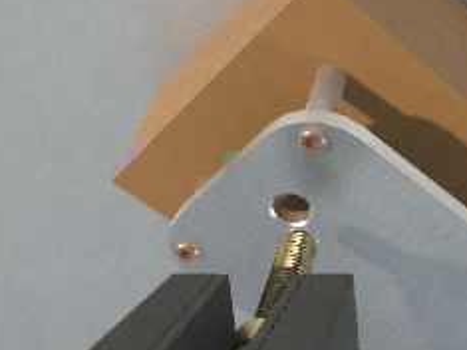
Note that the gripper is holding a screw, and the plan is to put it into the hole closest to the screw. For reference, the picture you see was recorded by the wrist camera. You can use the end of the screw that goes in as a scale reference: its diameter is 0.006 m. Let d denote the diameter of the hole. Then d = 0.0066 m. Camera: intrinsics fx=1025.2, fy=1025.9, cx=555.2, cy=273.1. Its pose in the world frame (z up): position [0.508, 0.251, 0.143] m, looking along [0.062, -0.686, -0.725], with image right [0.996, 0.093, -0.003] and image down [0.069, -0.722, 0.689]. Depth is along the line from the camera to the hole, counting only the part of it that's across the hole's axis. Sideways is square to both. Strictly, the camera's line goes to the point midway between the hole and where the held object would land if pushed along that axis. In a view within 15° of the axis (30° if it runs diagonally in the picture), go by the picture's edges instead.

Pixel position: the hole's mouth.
x=291, y=210

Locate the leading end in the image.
x=300, y=242

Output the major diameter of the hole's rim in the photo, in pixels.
40 px

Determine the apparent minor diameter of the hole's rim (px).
28 px

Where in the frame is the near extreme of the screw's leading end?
x=304, y=228

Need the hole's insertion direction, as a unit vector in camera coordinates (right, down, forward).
[0.00, -0.69, 0.73]

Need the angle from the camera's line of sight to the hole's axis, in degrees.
42.2 deg

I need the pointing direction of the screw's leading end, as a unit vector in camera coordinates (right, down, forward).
[-0.02, -0.59, 0.81]

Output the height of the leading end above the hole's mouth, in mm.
8.2 mm

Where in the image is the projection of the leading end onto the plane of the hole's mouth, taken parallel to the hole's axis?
x=308, y=210

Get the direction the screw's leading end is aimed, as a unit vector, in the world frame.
[-0.01, -0.13, -0.99]

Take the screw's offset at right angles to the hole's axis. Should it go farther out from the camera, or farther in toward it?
Farther out from the camera, 1.1 mm.

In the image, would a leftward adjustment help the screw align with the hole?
Yes

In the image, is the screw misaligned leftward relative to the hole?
No

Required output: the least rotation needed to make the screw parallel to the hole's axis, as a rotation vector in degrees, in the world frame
[8, -1, 0]

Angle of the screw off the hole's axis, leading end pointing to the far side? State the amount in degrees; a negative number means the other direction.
7.6

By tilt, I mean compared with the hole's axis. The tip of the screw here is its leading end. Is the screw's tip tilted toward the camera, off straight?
No.

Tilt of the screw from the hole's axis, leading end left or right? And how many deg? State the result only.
Right, 1.5 deg

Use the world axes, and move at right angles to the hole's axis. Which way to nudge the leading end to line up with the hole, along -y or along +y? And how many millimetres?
-y, 0.3 mm
